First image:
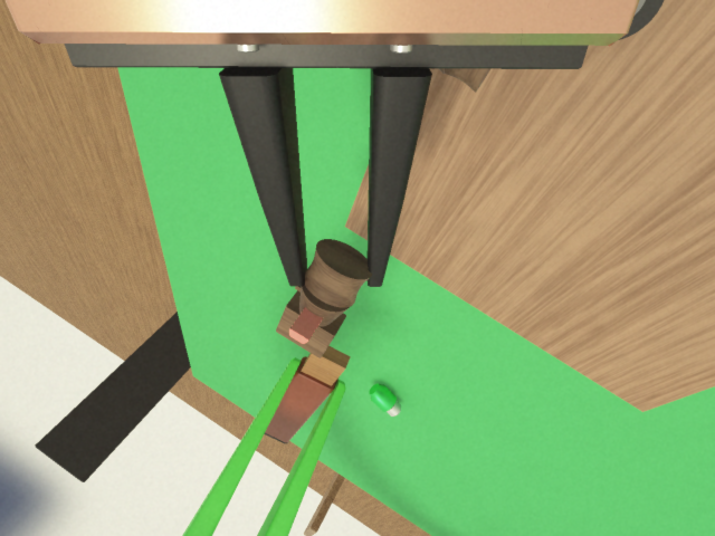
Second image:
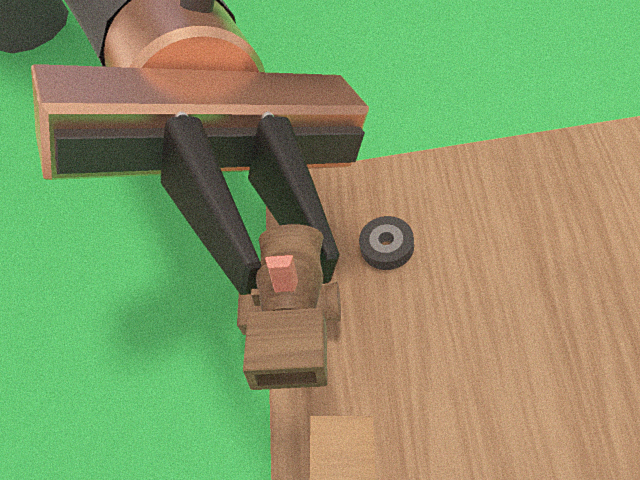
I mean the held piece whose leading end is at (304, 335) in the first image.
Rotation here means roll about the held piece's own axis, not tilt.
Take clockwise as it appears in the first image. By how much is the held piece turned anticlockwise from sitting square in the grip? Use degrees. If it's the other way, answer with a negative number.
-23

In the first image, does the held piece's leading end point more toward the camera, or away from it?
Away

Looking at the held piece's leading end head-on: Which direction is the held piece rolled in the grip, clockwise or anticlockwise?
Anticlockwise

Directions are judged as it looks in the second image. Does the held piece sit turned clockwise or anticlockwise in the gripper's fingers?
Anticlockwise
